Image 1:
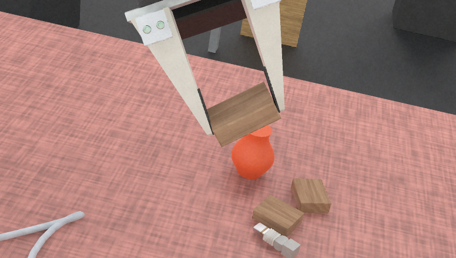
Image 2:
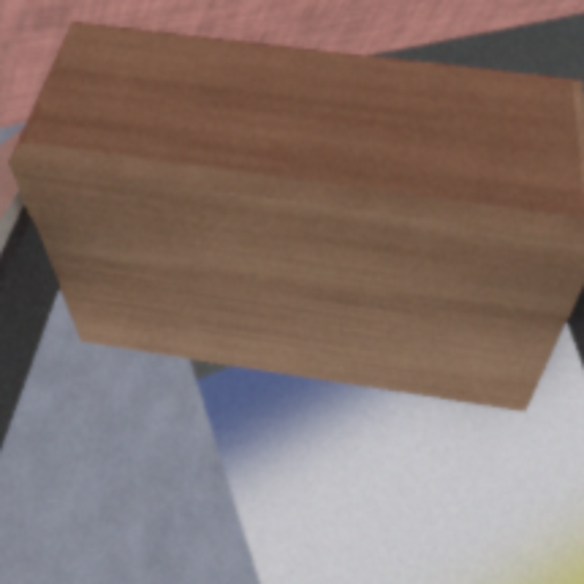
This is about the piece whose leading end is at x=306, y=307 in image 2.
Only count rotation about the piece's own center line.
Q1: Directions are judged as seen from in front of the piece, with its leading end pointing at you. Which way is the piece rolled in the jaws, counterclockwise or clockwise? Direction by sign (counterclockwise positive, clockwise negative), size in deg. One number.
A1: +8

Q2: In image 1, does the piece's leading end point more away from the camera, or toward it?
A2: Toward

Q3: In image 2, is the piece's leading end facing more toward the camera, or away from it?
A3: Away
